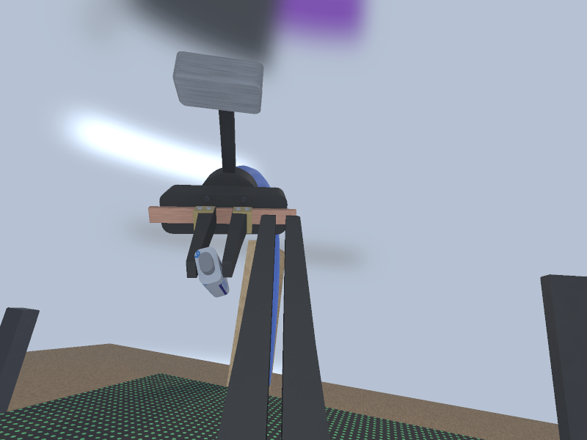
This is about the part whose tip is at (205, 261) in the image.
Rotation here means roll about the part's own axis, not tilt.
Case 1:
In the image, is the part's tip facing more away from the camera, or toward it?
toward
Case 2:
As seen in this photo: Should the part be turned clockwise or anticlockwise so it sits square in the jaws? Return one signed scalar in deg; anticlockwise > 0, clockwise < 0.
-15
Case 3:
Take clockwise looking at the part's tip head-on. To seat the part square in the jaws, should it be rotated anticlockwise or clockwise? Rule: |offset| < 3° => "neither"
clockwise
